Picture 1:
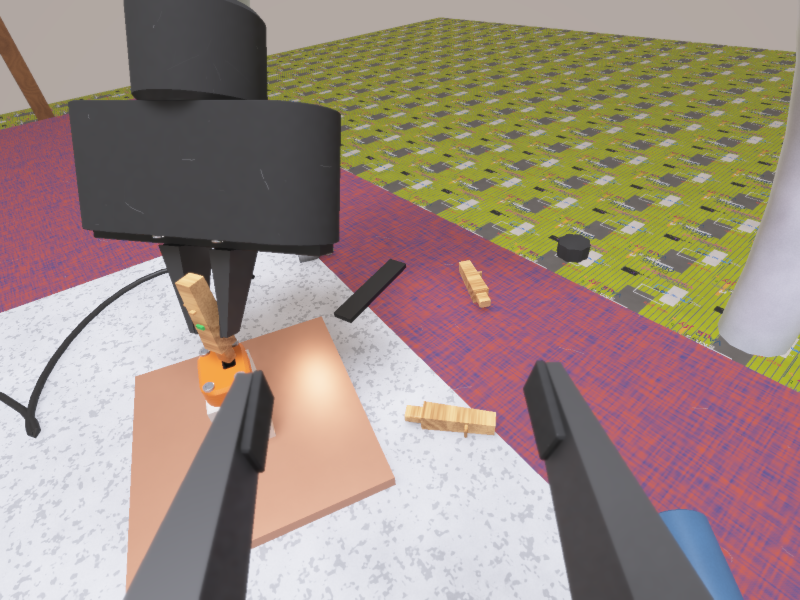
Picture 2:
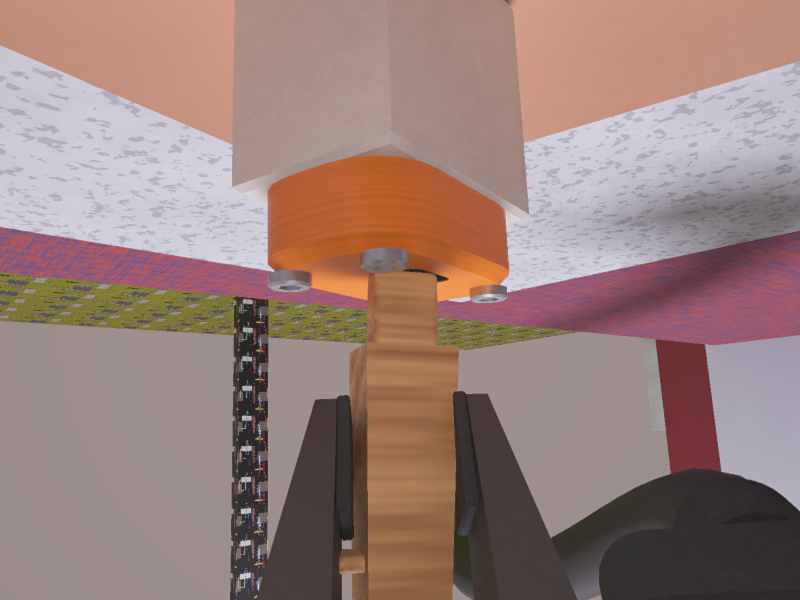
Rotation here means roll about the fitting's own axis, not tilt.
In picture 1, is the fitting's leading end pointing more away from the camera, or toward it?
Away

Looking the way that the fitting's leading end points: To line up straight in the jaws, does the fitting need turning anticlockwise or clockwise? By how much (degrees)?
Anticlockwise, 13.3°

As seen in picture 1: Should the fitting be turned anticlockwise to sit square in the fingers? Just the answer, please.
Yes

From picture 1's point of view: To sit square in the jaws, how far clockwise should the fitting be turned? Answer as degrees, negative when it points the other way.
-13.3
